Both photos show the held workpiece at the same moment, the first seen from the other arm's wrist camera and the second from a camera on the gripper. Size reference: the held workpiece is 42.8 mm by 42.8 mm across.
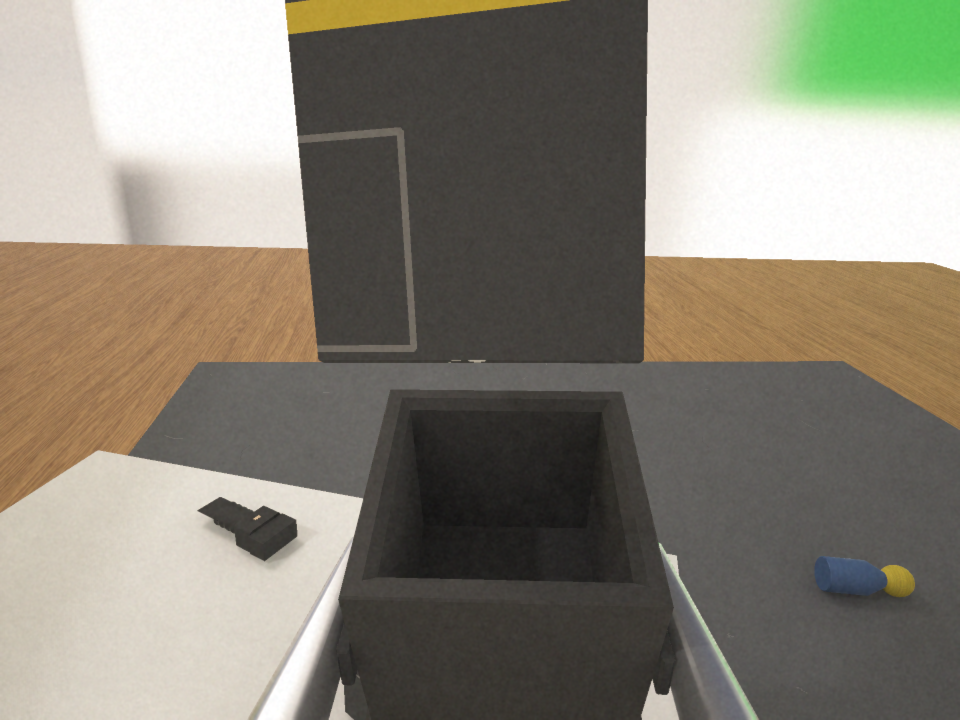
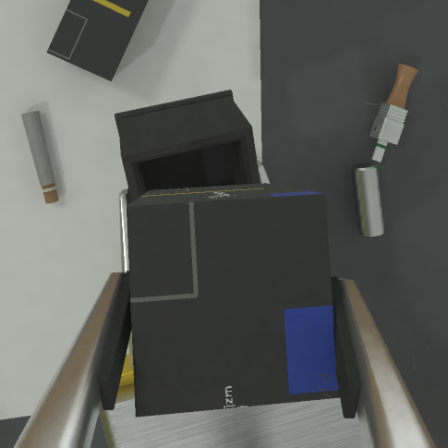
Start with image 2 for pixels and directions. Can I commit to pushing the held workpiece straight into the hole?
No. Swing the held workpiece's rear end 25° to the far side, pivoting on its tip. Turn it 9° counterclockwise, as seen from its rear end. Shift the held workpiece 1.0 mm right and 1.0 mm to the near side. Then guide it straight in.

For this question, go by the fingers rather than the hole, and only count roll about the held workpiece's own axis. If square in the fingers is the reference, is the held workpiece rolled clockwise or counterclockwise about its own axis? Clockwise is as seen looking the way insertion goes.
Counterclockwise

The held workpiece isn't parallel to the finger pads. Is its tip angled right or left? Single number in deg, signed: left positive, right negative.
+5

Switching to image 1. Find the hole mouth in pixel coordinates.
(504,476)

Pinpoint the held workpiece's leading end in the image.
(500,336)

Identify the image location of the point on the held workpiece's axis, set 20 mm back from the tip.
(496,210)

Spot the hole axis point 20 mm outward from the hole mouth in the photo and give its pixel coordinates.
(505,398)

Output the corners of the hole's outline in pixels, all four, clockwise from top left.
(409,403), (602,405), (635,576), (375,570)

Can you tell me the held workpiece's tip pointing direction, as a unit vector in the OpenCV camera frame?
[0.04, 0.98, 0.19]

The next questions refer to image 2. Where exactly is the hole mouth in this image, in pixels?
(198,199)

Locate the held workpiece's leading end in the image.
(211,245)

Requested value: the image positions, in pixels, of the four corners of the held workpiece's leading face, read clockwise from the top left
(150,191), (264,184), (271,299), (156,309)

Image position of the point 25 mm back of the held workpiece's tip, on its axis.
(215,256)

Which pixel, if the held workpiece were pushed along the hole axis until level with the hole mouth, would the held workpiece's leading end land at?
(197,202)

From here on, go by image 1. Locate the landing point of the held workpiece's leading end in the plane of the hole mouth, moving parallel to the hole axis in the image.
(500,480)

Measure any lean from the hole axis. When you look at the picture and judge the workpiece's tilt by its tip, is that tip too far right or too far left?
The tip is too far right.

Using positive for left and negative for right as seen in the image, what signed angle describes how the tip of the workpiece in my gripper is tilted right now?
-2°
